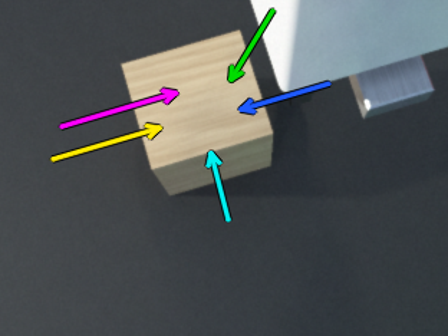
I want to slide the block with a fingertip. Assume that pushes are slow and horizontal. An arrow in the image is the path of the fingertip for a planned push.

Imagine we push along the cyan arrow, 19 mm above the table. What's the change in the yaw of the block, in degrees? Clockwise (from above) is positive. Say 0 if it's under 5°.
0
